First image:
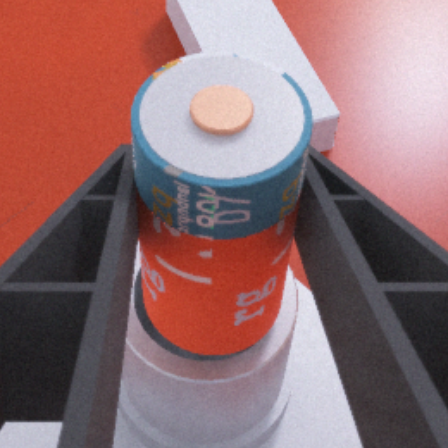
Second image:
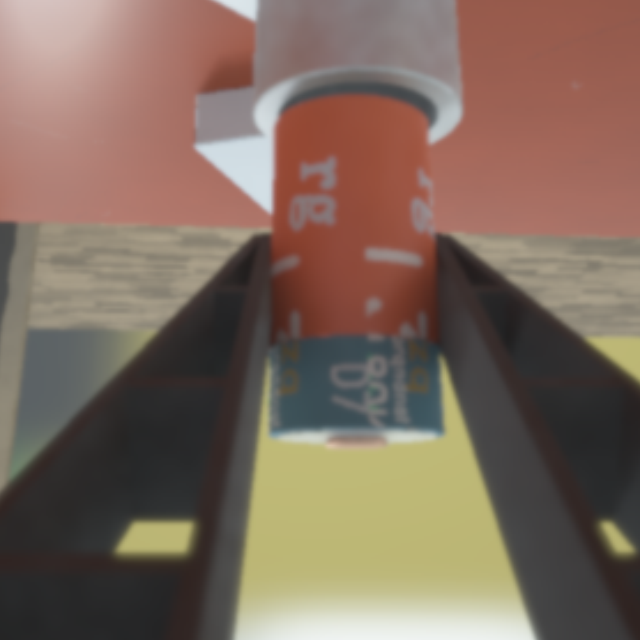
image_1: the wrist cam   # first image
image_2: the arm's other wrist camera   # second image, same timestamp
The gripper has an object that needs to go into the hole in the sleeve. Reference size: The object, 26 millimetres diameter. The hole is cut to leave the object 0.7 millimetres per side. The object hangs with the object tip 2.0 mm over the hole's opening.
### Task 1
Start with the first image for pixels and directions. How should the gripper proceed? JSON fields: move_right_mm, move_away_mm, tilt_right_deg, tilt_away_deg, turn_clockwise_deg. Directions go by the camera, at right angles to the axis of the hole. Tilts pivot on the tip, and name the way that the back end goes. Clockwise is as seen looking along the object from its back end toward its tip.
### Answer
{"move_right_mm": -1.3, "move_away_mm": 0.7, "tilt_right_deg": 0, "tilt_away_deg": 0, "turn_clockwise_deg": 0}
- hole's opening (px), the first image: (205, 292)
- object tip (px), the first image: (212, 290)
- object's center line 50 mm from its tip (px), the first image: (221, 112)
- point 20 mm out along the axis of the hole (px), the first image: (207, 233)
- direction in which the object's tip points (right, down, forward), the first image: [0.00, 0.68, 0.73]
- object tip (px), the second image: (350, 128)
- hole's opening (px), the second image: (357, 119)
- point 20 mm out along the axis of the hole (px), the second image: (359, 231)
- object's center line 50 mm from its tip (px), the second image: (356, 437)
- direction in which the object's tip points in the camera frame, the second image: [0.00, -0.94, 0.35]
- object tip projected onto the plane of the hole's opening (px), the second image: (350, 117)
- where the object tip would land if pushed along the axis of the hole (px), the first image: (212, 296)
